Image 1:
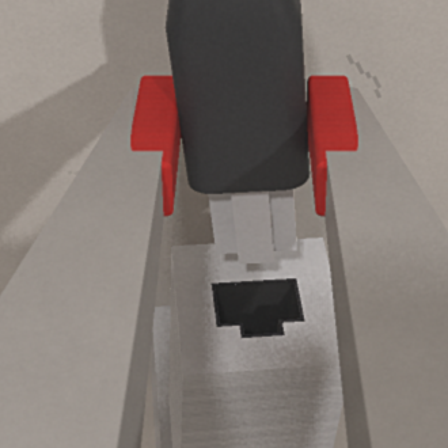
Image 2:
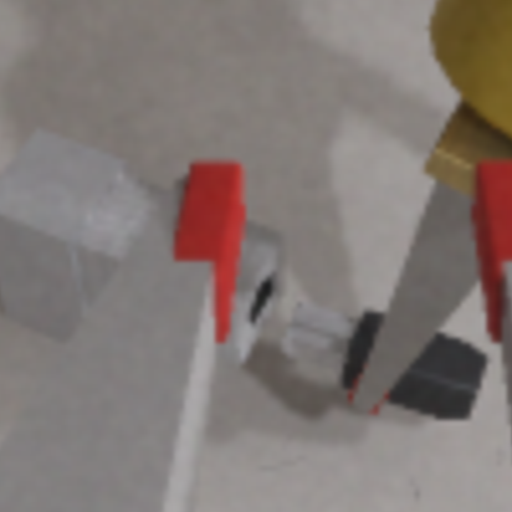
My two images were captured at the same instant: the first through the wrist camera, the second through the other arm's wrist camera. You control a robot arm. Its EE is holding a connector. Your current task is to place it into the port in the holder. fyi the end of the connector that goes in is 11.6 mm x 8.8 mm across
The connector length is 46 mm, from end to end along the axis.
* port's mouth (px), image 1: (257, 302)
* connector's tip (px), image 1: (256, 236)
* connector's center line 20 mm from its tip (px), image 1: (246, 131)
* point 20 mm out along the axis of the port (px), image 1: (267, 210)
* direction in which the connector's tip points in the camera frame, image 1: [0.08, 0.79, 0.61]
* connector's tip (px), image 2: (291, 326)
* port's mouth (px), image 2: (262, 299)
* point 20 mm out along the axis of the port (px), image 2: (339, 330)
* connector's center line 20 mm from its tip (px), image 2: (372, 353)
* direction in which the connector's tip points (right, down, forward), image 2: [-0.95, -0.31, 0.10]
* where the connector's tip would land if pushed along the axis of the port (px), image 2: (262, 315)
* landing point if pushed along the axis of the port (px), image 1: (253, 270)
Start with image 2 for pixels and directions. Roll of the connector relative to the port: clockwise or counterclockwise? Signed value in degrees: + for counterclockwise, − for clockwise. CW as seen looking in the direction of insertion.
-7
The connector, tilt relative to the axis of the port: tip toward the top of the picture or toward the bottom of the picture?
down
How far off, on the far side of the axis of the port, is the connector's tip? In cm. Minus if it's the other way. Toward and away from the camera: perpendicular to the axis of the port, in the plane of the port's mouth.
0.5
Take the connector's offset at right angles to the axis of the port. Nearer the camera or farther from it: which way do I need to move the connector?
Nearer the camera.
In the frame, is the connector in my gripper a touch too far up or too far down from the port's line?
down
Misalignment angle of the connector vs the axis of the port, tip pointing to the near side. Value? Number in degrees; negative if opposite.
8
